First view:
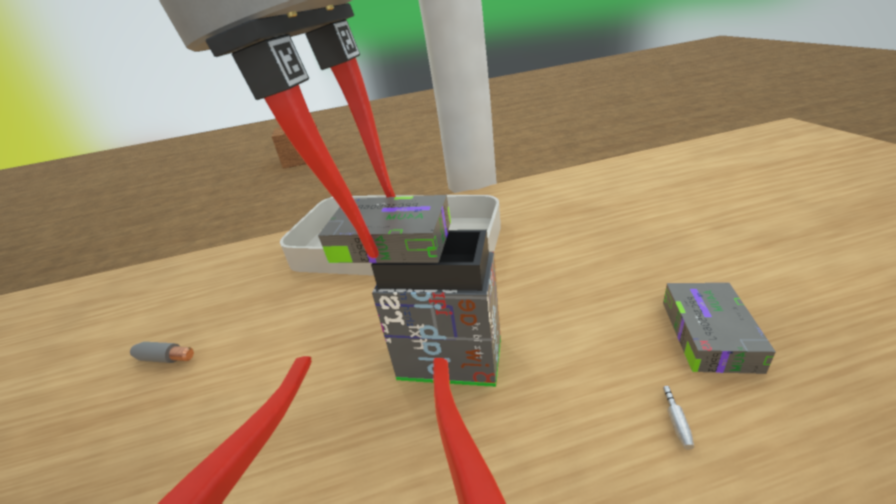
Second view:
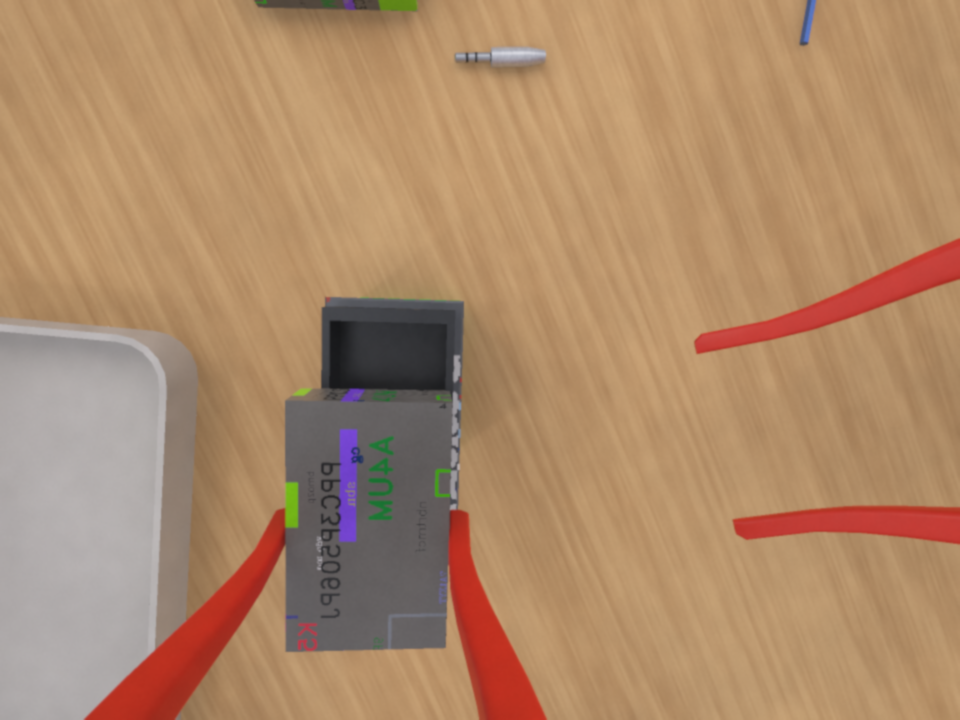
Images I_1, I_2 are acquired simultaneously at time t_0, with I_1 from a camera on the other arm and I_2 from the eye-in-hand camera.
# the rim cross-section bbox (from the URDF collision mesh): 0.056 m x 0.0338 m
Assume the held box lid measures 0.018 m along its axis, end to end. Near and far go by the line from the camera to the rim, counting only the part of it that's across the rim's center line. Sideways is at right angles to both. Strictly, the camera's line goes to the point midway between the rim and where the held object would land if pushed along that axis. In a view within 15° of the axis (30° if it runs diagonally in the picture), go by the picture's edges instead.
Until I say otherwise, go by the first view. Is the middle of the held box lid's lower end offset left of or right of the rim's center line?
Left
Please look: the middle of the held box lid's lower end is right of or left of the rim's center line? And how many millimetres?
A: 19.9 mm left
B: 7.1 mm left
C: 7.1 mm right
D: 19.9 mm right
A
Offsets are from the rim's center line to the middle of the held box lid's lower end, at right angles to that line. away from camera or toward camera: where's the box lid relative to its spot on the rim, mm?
away from camera, 10.4 mm
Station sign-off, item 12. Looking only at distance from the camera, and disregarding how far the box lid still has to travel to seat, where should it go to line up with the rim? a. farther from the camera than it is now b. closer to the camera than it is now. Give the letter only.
b
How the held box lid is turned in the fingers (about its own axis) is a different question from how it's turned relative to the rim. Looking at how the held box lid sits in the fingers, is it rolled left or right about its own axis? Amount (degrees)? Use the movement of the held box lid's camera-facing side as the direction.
0°
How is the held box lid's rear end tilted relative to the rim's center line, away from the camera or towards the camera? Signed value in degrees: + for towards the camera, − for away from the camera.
2
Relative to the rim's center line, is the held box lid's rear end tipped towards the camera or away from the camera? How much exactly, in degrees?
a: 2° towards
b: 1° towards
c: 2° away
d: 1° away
a
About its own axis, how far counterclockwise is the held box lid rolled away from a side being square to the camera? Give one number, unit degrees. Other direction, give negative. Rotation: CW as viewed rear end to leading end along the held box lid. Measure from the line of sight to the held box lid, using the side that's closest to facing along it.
-24
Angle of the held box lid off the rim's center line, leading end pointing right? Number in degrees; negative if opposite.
1
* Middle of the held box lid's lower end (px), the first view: [392, 242]
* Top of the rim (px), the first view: [430, 246]
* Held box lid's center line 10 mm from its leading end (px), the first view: [388, 226]
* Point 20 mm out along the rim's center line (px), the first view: [425, 212]
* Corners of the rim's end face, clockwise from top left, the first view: [390, 230], [487, 229], [479, 264], [370, 264]
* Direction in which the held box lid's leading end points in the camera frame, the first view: [0.14, 0.81, 0.57]
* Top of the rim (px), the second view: [387, 417]
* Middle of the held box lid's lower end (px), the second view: [374, 502]
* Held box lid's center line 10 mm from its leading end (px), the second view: [371, 516]
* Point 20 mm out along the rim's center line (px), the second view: [377, 434]
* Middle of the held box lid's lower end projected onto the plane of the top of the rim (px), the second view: [375, 500]
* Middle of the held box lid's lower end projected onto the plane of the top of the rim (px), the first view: [392, 244]
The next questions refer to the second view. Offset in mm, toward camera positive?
-21.7 mm
